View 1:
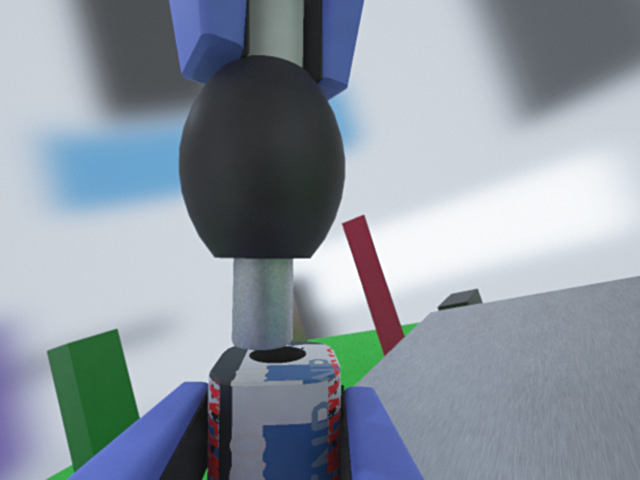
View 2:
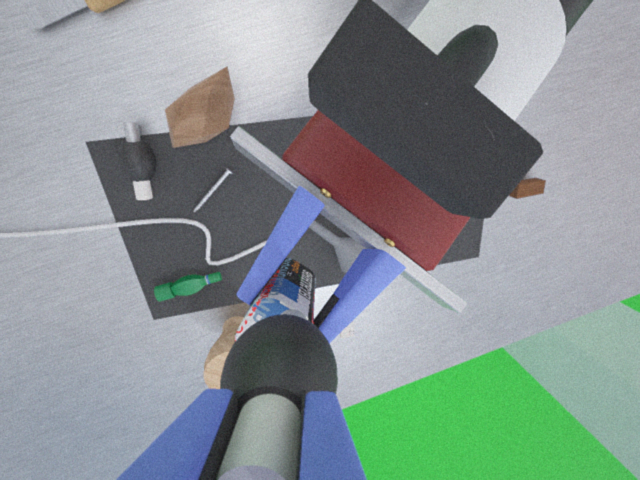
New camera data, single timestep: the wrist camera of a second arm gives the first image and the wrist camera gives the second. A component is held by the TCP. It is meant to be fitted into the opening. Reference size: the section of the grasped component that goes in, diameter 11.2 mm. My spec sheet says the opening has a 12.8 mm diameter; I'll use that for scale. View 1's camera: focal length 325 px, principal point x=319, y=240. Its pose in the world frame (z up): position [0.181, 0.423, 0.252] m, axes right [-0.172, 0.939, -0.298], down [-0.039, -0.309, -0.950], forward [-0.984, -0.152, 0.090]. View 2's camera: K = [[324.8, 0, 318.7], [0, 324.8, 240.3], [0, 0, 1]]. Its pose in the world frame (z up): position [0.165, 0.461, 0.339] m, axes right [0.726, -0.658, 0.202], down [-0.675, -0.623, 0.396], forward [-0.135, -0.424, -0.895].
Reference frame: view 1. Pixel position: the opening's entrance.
x=278, y=353

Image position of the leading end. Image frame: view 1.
x=262, y=341

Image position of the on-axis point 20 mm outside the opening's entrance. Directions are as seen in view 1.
x=278, y=267

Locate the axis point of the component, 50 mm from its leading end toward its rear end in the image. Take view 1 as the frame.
x=267, y=81

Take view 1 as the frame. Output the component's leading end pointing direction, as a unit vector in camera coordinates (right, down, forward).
[-0.01, 1.00, -0.04]

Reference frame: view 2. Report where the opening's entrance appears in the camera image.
x=270, y=341

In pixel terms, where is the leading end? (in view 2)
x=292, y=322

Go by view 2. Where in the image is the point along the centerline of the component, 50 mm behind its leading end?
x=270, y=423

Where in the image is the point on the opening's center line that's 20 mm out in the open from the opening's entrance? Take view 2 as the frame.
x=260, y=371

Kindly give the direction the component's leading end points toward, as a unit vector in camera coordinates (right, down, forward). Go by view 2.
[0.02, -0.19, 0.98]

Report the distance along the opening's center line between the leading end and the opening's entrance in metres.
0.0068 m

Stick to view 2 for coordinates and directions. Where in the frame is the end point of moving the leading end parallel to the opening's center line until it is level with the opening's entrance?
x=294, y=315

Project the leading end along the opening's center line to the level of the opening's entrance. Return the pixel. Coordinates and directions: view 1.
x=262, y=378

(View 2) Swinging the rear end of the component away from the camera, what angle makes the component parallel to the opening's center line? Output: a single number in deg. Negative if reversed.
0

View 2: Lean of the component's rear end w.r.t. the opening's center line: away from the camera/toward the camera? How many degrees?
0°

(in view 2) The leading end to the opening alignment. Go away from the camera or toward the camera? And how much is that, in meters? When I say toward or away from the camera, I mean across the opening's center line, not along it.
Away, 0.0133 m

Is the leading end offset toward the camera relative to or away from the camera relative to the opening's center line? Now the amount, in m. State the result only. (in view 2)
Toward, 0.0133 m

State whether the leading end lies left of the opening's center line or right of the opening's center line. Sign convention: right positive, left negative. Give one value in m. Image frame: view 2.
0.0065
